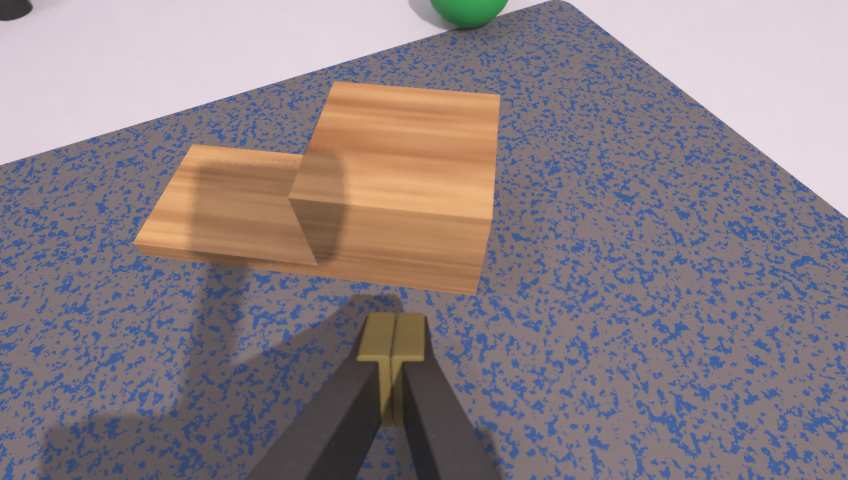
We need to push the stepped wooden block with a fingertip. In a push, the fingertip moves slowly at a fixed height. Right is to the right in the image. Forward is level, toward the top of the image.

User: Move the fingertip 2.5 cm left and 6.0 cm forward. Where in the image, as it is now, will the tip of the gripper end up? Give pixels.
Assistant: (338, 197)

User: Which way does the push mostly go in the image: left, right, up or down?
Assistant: up

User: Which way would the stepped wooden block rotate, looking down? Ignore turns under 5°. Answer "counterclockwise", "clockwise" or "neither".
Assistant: clockwise

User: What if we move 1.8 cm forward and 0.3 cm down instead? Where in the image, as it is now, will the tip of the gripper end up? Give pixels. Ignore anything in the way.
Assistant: (399, 297)

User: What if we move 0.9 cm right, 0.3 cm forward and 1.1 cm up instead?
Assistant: (425, 321)

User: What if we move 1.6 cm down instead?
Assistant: (400, 359)
